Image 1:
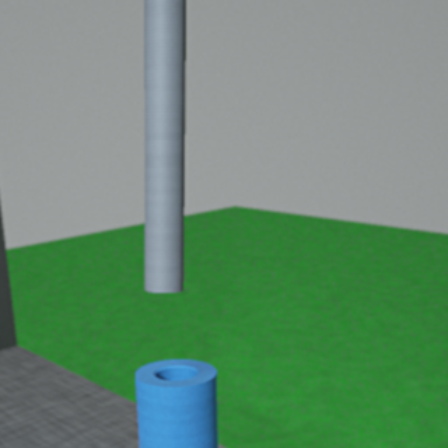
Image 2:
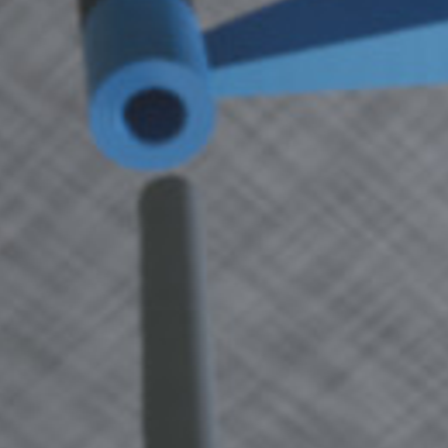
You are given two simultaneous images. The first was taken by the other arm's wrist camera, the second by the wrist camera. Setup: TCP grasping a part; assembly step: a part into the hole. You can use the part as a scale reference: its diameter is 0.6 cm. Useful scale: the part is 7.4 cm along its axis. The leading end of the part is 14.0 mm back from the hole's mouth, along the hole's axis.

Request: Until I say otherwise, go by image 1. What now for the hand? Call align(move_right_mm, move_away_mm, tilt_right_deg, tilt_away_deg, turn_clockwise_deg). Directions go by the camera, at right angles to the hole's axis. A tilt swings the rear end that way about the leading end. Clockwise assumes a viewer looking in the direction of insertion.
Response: align(1.3, 0.4, -3, -4, 0)
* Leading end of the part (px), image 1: [164, 289]
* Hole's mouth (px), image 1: [175, 372]
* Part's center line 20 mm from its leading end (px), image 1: [164, 157]
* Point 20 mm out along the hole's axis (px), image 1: [171, 250]
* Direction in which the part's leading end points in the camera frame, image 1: [0.00, 0.97, 0.23]
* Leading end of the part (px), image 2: [169, 201]
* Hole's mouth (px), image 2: [152, 117]
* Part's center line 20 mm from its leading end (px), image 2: [175, 320]
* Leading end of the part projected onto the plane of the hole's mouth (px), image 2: [157, 127]
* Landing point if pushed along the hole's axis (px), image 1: [168, 373]

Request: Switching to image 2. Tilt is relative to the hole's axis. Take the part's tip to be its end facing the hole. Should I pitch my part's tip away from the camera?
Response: No.

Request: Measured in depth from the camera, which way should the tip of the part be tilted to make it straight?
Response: Toward the camera
